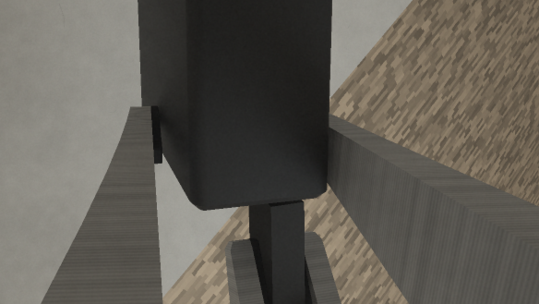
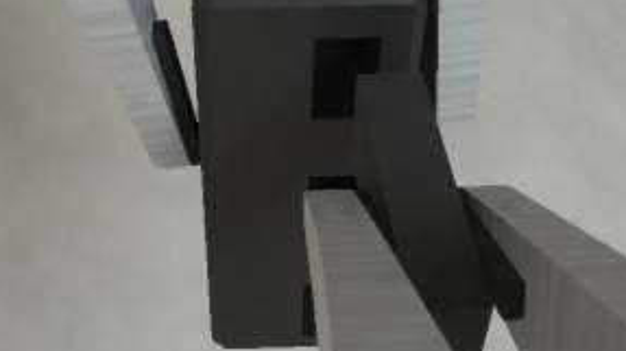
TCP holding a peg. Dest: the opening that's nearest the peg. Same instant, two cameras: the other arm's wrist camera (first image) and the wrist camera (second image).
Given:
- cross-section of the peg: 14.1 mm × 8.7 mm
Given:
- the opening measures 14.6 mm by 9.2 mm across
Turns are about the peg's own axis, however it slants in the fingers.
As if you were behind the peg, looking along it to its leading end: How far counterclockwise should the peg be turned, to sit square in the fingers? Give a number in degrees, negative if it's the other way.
0.0
